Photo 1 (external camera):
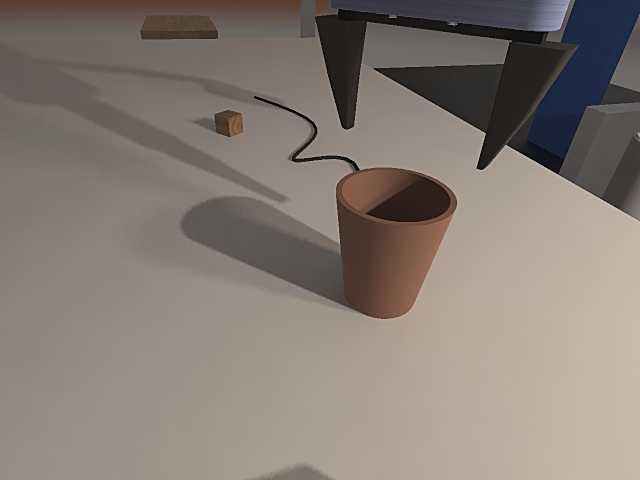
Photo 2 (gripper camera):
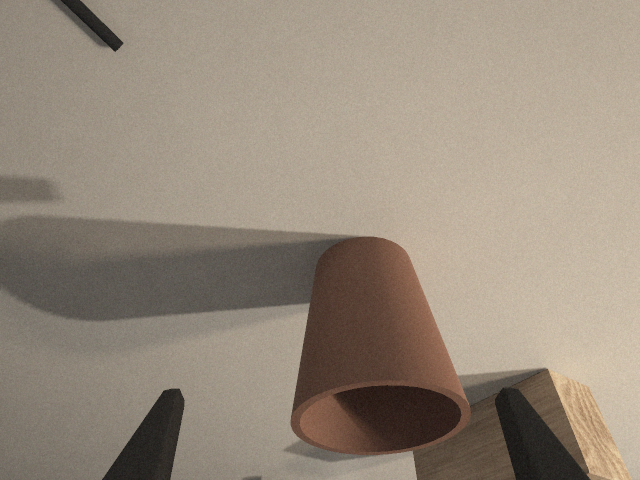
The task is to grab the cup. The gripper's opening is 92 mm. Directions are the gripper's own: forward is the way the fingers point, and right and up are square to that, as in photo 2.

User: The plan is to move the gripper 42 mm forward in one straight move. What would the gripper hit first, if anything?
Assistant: Nothing

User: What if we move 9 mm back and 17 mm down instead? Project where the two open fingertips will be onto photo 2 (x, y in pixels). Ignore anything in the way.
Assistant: (187, 448) and (490, 446)

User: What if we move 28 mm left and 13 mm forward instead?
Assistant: (100, 353) and (398, 353)

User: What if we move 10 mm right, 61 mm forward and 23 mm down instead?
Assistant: (245, 280) and (462, 281)

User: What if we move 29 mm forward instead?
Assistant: (199, 312) and (473, 312)

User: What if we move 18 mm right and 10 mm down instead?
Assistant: (246, 409) and (545, 408)

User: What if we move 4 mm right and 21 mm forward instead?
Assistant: (209, 331) and (493, 331)

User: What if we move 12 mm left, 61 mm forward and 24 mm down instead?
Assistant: (194, 283) and (411, 283)

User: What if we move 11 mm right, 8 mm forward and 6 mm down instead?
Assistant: (225, 379) and (517, 378)
